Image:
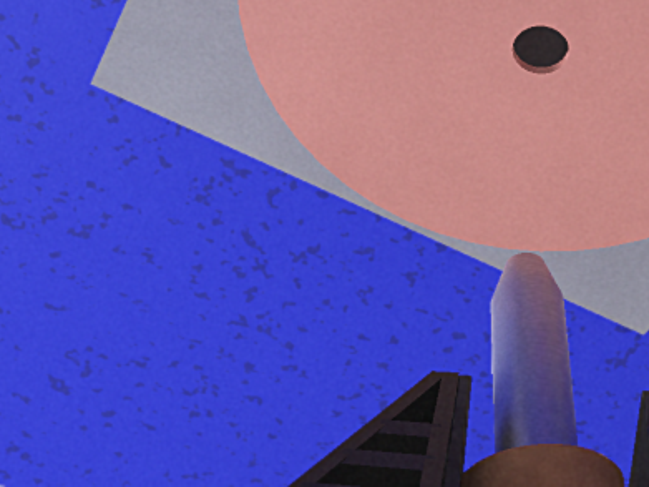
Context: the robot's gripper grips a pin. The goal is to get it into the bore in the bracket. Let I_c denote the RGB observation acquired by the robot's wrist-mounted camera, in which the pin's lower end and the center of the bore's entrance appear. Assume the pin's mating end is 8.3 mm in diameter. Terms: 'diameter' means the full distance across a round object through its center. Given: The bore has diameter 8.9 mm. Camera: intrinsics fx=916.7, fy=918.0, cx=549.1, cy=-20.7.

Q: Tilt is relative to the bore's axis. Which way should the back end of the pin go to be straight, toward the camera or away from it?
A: Toward the camera, by 9°.
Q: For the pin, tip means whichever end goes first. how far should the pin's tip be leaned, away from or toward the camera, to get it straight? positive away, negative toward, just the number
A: +9°
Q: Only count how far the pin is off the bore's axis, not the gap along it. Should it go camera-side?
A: Yes.
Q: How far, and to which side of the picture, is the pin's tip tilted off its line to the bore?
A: 6° to the left
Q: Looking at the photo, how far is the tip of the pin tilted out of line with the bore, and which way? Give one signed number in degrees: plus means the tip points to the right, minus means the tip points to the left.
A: -6°
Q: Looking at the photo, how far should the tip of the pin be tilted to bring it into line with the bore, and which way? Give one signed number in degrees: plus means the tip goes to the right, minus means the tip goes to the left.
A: 6°
